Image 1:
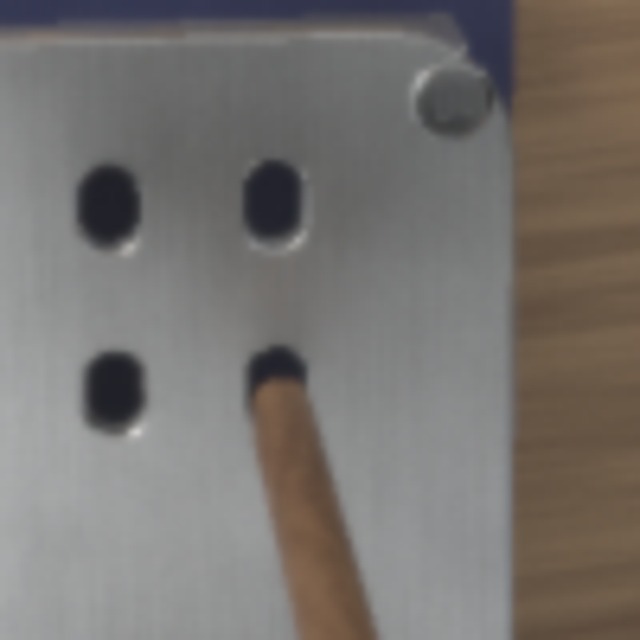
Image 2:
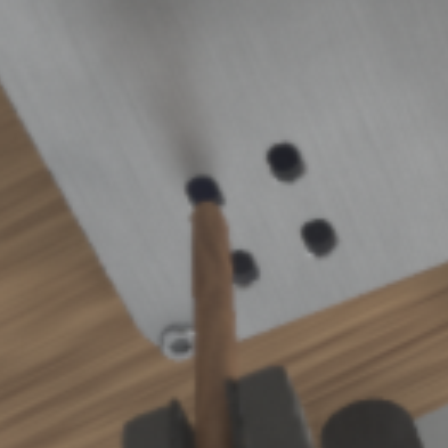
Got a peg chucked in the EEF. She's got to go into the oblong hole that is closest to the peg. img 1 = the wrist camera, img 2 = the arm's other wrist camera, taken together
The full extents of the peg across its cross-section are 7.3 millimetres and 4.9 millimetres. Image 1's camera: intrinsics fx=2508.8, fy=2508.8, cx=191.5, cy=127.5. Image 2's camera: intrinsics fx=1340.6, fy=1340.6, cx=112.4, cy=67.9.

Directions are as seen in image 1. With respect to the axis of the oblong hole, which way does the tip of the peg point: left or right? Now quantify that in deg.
3.2° left

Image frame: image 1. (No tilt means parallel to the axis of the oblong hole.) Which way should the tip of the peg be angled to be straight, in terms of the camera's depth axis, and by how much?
Away from the camera, 7.4°

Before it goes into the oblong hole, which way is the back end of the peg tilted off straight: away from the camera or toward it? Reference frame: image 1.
The back end is tilted 7.4° away from the camera.

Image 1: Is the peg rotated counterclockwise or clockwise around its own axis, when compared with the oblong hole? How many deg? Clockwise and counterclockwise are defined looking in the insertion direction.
0.2° clockwise
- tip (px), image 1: (281, 418)
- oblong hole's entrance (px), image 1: (277, 390)
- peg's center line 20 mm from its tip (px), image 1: (312, 541)
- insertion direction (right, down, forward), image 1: [-0.01, -0.23, 0.97]
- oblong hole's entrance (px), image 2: (204, 196)
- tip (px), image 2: (209, 221)
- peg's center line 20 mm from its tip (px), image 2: (213, 295)
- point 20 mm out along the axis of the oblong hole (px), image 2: (222, 275)
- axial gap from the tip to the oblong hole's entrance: 7 mm
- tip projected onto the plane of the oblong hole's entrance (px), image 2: (203, 196)
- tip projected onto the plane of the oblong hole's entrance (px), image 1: (277, 390)

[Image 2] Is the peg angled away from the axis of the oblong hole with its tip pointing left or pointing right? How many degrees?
5.3° right

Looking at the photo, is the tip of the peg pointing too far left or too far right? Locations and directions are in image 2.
It's pointing too far right.

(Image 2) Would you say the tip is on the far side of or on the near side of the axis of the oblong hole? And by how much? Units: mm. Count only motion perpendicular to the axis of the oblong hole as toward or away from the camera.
0 mm
